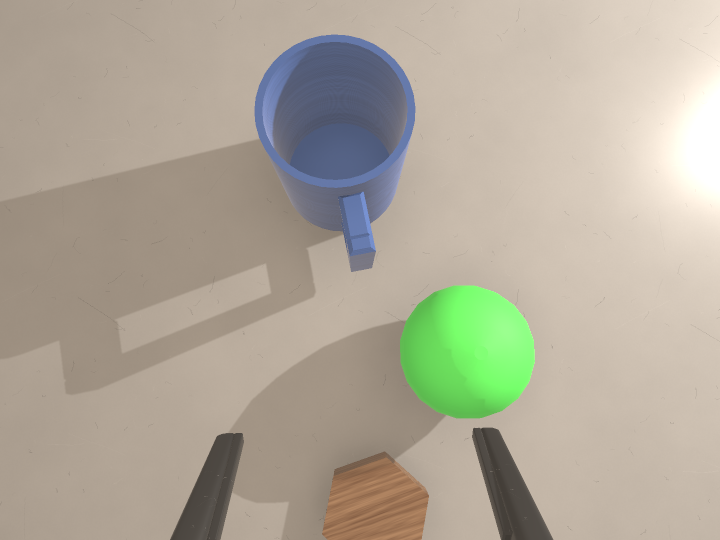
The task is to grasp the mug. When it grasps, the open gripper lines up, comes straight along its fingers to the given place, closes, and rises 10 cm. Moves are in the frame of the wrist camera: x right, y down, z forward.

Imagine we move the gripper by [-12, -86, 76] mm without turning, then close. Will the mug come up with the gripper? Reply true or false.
false

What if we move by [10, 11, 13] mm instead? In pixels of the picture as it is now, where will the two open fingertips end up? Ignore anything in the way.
[284, 459] and [495, 454]

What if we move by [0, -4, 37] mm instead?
[266, 394] and [450, 390]

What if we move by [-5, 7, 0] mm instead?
[226, 460] and [455, 455]
